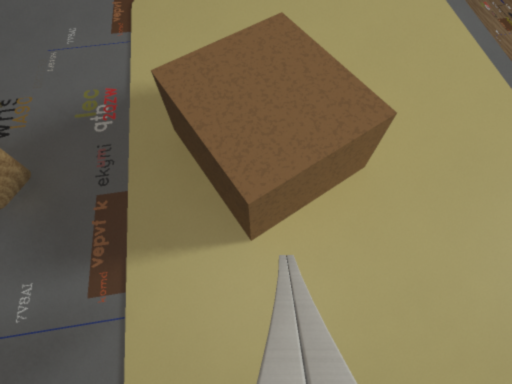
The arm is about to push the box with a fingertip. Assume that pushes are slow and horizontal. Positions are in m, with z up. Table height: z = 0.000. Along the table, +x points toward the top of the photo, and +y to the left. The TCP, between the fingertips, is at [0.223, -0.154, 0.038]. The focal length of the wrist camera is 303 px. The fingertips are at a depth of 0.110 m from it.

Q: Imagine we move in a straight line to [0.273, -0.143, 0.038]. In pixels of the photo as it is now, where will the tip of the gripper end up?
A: [256, 145]

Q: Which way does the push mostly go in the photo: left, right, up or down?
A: up

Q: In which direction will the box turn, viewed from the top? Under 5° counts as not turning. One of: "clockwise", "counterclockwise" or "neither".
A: clockwise

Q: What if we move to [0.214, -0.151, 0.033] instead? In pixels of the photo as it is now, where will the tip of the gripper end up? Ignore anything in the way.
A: [279, 289]

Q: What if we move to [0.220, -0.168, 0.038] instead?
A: [327, 267]
